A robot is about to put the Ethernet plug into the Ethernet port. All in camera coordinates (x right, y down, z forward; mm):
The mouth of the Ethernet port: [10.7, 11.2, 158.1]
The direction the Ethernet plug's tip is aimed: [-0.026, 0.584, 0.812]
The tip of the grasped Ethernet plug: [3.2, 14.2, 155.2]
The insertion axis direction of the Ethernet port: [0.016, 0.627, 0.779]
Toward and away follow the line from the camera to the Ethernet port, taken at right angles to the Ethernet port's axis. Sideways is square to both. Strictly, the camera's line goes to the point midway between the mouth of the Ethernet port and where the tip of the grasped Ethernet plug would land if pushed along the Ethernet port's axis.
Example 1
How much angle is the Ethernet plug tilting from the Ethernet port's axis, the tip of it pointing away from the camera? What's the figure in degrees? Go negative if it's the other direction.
3

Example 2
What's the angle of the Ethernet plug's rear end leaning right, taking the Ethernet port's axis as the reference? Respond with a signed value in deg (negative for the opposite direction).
3

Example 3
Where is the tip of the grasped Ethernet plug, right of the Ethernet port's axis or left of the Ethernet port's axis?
left

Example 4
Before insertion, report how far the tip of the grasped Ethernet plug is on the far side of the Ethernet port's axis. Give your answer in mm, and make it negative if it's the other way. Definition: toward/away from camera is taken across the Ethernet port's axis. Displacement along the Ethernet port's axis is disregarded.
-4.6
